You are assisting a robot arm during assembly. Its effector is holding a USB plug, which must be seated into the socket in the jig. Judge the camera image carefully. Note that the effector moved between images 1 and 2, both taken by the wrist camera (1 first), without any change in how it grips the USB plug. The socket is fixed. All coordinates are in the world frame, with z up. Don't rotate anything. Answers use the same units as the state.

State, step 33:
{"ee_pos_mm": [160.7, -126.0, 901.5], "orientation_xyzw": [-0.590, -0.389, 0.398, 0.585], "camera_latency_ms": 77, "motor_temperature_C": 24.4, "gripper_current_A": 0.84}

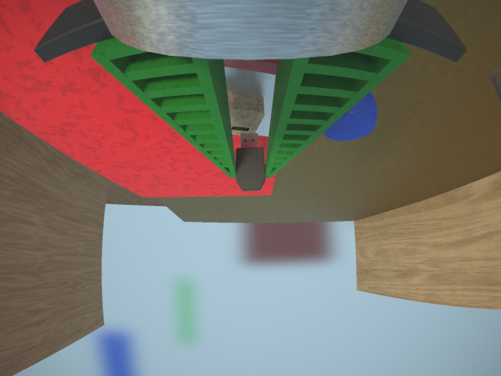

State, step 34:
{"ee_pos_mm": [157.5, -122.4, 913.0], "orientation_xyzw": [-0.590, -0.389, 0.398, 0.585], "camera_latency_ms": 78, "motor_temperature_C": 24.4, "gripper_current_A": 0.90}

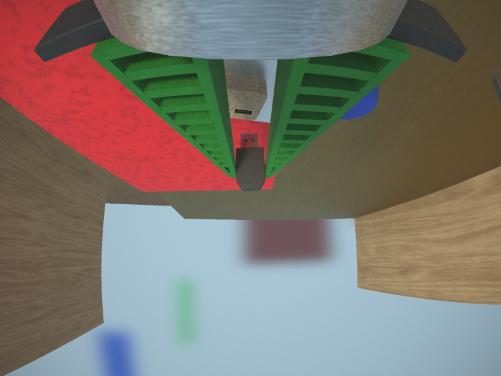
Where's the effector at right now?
[157.5, -122.4, 913.0]

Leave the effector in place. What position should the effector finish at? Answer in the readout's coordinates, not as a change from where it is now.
[157.5, -122.4, 913.0]
